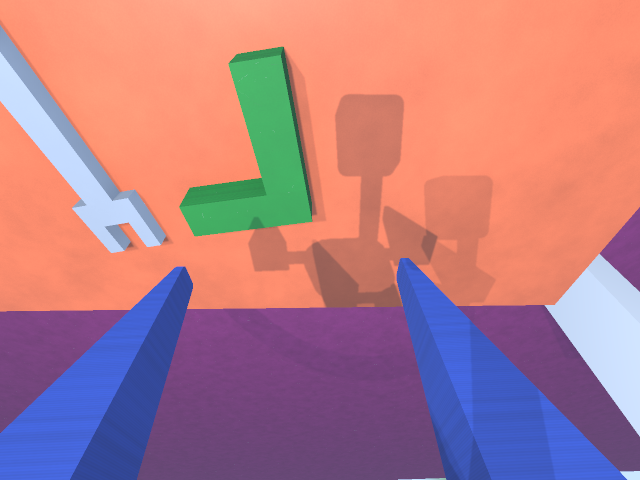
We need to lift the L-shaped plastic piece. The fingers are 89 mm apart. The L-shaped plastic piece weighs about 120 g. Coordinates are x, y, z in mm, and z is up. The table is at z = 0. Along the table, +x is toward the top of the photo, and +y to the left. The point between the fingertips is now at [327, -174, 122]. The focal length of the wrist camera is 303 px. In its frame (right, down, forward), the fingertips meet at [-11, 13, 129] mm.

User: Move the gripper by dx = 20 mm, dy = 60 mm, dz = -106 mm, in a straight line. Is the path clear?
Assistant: No

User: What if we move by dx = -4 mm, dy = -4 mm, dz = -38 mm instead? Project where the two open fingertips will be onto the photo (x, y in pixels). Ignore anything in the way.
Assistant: [221, 227] and [388, 220]

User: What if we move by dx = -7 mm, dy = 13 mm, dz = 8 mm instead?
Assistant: [158, 301] and [370, 293]
